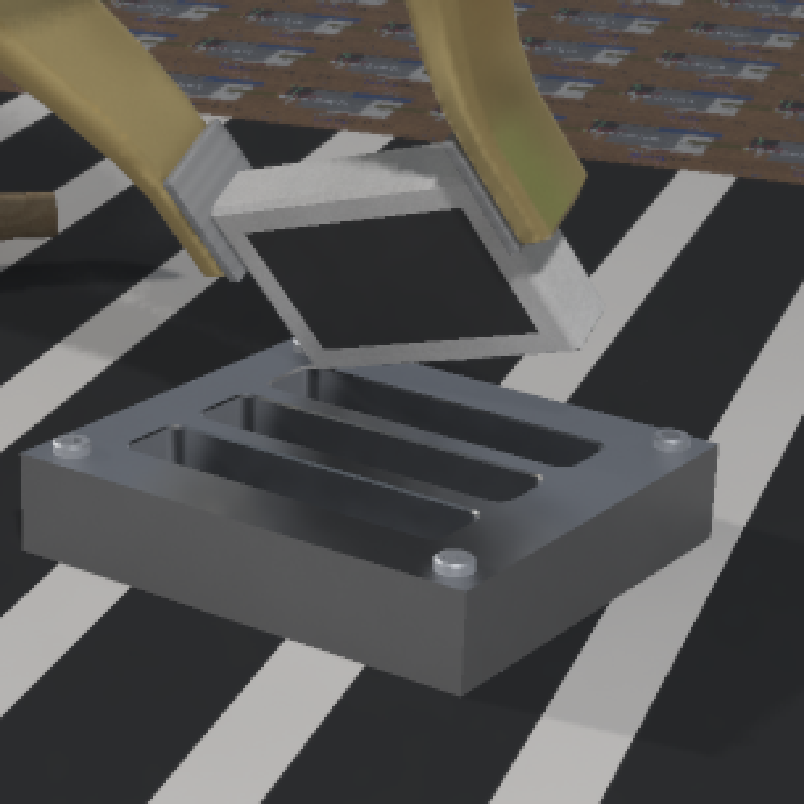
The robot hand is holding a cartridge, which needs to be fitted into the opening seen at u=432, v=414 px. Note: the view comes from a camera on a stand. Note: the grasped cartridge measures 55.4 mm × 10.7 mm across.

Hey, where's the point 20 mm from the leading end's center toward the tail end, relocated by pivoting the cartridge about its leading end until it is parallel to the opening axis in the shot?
(463, 219)
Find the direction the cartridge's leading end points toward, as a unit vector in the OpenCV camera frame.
[0.48, 0.68, 0.55]
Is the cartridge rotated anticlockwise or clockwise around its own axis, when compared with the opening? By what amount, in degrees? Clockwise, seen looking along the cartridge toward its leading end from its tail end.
0°
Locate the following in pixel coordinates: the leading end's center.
(458, 341)
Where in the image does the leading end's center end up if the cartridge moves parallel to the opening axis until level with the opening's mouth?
(455, 400)
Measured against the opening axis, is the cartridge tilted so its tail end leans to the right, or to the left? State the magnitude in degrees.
Left, 30°
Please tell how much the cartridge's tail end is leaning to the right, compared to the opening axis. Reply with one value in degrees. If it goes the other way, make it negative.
-30
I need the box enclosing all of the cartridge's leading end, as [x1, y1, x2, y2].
[322, 311, 603, 369]
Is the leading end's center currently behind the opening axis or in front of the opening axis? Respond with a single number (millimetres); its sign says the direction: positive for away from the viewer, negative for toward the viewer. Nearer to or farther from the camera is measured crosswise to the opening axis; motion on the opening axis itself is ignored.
6
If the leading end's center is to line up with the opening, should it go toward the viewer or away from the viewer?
Toward
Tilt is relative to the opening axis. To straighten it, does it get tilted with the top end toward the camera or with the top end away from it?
Top away
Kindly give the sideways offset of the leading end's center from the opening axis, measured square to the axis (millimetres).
7 mm
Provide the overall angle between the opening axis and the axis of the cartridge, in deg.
34°
